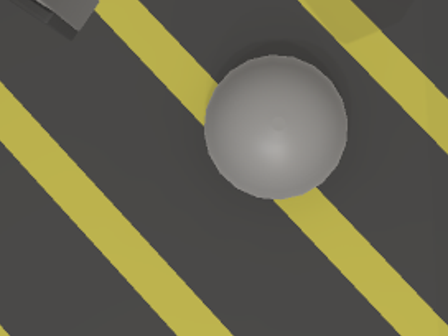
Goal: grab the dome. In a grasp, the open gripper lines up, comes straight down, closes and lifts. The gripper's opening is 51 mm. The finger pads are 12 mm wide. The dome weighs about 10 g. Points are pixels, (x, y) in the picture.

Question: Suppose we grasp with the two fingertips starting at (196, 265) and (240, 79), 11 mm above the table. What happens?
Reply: A finger hits the dome on the way in.
